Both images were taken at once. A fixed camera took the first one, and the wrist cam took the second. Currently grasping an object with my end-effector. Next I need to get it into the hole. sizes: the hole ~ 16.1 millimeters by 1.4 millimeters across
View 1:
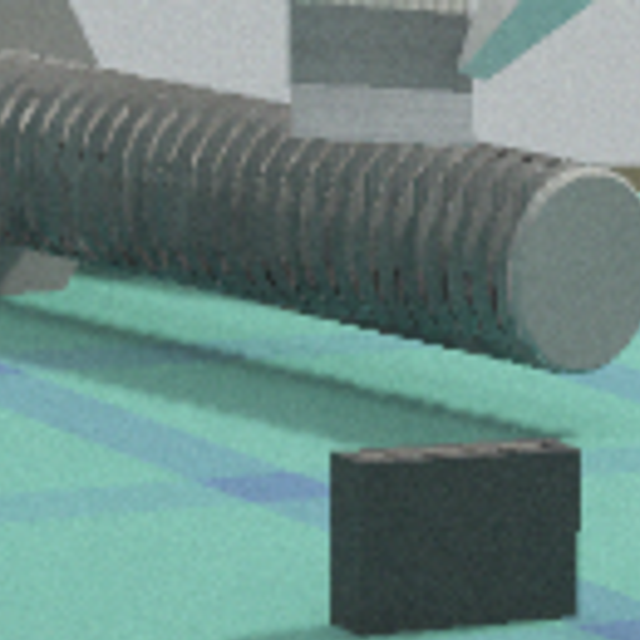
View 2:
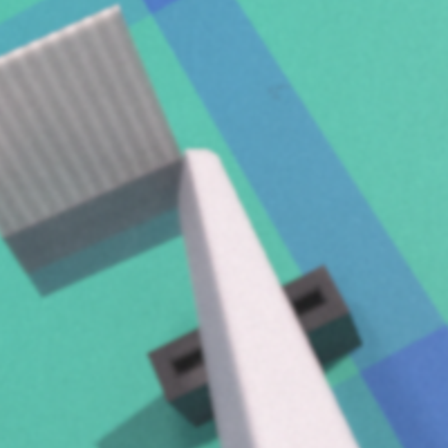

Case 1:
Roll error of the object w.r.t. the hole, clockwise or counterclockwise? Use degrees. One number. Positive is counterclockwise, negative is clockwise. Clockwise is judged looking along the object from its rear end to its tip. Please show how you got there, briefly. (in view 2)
Across its tip, its midline runs from (40, 294) to (209, 219)
Matched to the hole, that would run from (41, 296) to (208, 217)
So it's rolled about 1° clockwise
Answer: -1
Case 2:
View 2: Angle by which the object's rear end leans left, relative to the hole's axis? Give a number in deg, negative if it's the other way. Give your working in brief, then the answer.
Tip at (125, 256)
20 mm back along its center line: (50, 120)
If it were straight, that would be at (51, 170)
The difference has a component of 2.5 px left
At about 13.6 px/mm, that's 2.5 / 13.6 = 0.2 mm
Its rear end leans asin(0.2 / 20) = 1° that way, so its tip points right
Answer: +1
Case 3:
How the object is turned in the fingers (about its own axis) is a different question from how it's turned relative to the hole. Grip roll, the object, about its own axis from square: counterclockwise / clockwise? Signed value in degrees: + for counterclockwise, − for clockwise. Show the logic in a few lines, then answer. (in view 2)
Across its tip, its midline runs from (40, 294) to (209, 219)
Square in the fingers, that would run from (37, 271) to (215, 242)
So it's rolled about 16° counterclockwise
Answer: +16
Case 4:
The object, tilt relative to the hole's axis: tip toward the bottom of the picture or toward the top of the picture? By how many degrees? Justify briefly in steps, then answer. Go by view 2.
Tip at (125, 256)
20 mm back along its center line: (50, 120)
If it were straight, that would be at (51, 170)
The difference has a component of 52.3 px toward the top of the picture
At about 13.31 px/mm, that's 52.3 / 13.31 = 3.9 mm
Its rear end leans asin(3.9 / 20) = 11° that way, so its tip points toward the bottom of the picture
Answer: down, 11°
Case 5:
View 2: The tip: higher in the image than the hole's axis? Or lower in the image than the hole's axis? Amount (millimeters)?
higher, 0.8 mm
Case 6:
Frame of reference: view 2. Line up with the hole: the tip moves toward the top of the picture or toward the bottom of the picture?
down
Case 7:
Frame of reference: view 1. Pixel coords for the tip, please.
(383, 142)
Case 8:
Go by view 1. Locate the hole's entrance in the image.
(457, 450)
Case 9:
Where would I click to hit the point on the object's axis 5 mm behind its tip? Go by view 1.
(381, 75)
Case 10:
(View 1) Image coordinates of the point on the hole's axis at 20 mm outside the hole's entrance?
(462, 191)
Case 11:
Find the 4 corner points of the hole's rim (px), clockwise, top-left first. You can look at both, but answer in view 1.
(362, 454), (541, 442), (550, 446), (371, 457)
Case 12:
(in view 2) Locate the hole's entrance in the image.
(246, 332)
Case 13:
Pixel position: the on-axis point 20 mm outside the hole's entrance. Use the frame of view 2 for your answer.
(205, 272)
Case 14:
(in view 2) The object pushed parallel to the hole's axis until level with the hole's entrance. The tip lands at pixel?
(185, 328)
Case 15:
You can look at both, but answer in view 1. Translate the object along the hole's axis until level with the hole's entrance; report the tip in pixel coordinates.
(379, 446)
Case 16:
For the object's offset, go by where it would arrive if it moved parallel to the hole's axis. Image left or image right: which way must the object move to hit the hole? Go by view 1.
Image right
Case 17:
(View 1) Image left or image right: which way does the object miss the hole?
Image left
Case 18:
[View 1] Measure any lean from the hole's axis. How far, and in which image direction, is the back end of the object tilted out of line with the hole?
2° to the left
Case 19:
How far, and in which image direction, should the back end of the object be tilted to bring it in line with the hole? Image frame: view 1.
2° to the right
